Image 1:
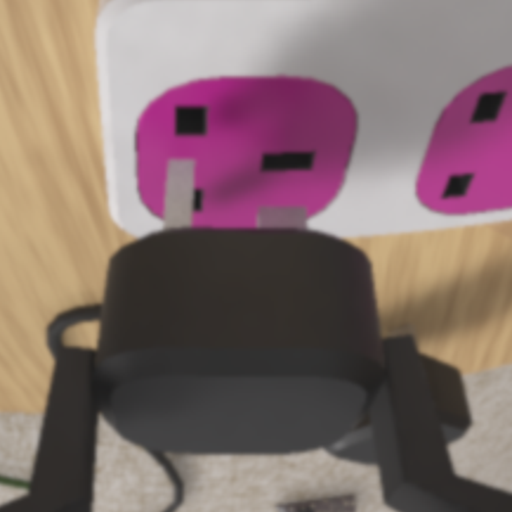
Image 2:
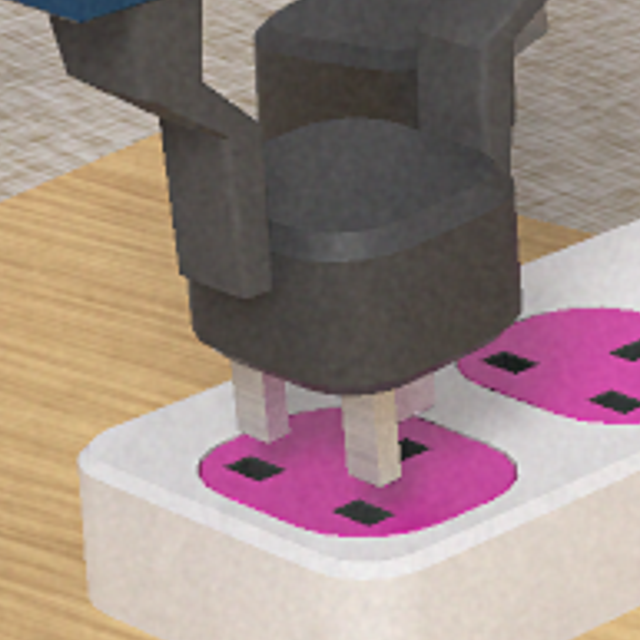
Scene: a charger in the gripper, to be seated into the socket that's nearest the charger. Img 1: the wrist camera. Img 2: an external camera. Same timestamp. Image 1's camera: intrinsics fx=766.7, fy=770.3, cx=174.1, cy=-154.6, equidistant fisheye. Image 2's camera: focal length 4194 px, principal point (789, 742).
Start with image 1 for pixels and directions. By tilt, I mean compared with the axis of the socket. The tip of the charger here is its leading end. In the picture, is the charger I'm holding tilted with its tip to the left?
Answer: No

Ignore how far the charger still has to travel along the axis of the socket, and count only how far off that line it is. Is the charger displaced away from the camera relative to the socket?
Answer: Yes

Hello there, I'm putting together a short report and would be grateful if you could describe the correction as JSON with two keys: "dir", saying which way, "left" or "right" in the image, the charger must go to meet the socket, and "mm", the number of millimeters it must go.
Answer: {"dir": "right", "mm": 2.0}
